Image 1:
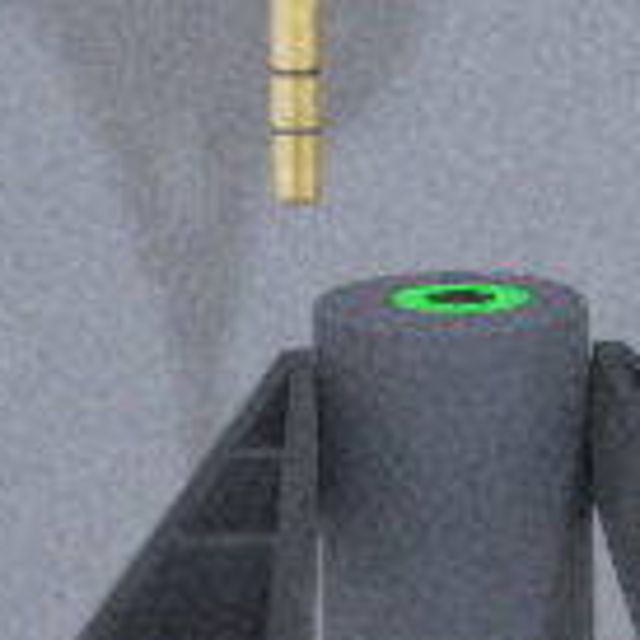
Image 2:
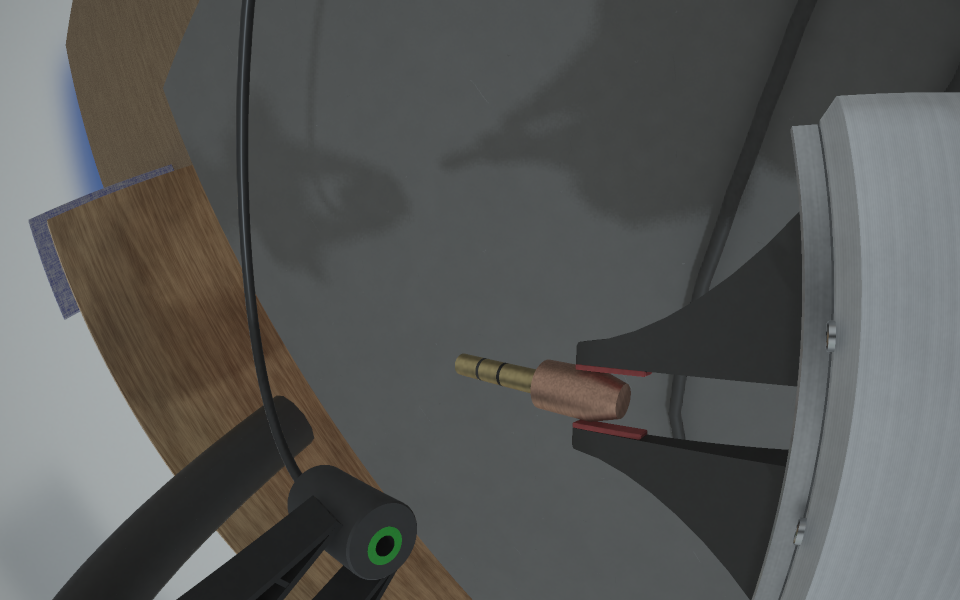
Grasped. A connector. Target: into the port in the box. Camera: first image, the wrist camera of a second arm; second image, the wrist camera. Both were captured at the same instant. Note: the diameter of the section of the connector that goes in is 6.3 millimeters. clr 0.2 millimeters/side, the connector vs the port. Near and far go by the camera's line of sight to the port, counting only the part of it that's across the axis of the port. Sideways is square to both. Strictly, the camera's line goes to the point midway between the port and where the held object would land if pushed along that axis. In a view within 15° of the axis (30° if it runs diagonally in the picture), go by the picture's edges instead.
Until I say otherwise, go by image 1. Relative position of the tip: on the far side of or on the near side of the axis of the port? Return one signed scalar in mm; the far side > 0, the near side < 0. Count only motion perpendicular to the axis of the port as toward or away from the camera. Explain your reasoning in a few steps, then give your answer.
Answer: Image 1: tip at (297, 201), port at (460, 297)
Image 2: tip at (460, 363), port at (385, 546)
Let g be the gap along the axis, d the offset away from image 1's camera, and s the offset to the right in image 1
s ≈ -17.2 mm
In image 1 it looks 12.4 mm out along the axis: 0.98 g + 0.2 d + 0.01 s = 12.4
In image 2 it looks -55.3 mm across the axis (down is positive): -1.0 d + 0.02 s = -55.3
Solving: g = 1.6 mm, d = 55.0 mm
=> 55.0
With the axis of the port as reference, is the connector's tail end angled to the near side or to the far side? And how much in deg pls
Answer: 4 degrees to the near side
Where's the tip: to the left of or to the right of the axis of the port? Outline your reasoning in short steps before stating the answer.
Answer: Tip at (297, 201), port at (460, 297)
Gap along the axis ≈ 1.7 mm
Pushed straight in, it lands at (297, 215)
Its miss has a component of 155.8 px left
Scale that way ≈ 9.07 px/mm
Offset = 155.8 / 9.07 = 17.2 mm
=> left
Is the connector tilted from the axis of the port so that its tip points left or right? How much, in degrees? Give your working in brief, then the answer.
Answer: Tip at (297, 201)
20 mm back along its center line: (295, 46)
If it were straight, that would be at (292, 46)
The difference has a component of 3.3 px right
At about 7.84 px/mm, that's 3.3 / 7.84 = 0.4 mm
Its tail end leans asin(0.4 / 20) = 1° that way, so its tip points left
=> 1 degree left
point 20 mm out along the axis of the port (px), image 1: (454, 80)
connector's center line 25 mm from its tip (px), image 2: (529, 380)
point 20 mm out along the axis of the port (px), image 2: (435, 575)
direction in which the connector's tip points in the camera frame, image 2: [-0.74, -0.08, 0.67]
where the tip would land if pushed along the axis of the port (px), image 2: (455, 362)
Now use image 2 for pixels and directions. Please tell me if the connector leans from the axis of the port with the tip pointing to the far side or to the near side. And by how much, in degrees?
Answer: 0 degrees
